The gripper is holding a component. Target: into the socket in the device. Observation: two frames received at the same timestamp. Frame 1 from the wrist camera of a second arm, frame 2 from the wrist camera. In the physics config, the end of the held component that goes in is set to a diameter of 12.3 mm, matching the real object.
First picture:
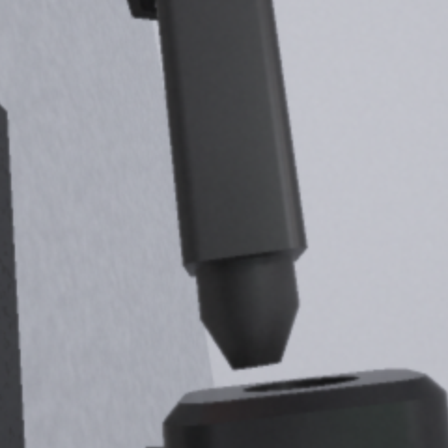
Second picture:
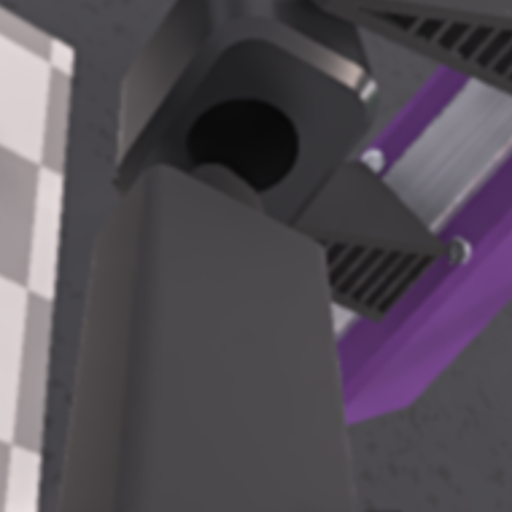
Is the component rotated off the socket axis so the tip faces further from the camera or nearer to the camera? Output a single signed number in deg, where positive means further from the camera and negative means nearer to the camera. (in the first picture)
-0.7
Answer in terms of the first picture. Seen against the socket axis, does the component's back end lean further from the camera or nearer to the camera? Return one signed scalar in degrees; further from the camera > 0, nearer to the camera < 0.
+0.7
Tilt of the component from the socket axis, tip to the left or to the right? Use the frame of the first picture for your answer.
right
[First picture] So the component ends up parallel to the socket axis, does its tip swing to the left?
yes
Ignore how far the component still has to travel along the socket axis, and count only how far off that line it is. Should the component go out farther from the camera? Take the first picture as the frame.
No
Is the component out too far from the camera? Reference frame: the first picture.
Yes
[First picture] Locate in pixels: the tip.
(257, 366)
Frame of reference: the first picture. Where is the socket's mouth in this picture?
(301, 383)
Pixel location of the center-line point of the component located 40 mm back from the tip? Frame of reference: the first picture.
(219, 53)
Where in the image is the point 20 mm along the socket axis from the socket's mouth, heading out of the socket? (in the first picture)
(286, 215)
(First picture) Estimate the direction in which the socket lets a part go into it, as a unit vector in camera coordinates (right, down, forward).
[0.10, 0.96, -0.25]
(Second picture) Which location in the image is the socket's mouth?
(242, 147)
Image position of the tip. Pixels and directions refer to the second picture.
(211, 184)
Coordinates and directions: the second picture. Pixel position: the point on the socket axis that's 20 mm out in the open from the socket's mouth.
(253, 248)
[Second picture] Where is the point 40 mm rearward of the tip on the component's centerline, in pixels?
(210, 442)
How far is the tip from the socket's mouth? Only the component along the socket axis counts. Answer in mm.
2.4 mm
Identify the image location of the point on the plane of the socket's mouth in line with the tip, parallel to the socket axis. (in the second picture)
(210, 172)
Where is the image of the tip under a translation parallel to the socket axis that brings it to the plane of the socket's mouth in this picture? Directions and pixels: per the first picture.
(258, 387)
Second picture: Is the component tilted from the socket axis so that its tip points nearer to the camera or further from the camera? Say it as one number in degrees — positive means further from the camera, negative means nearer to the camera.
-1.6
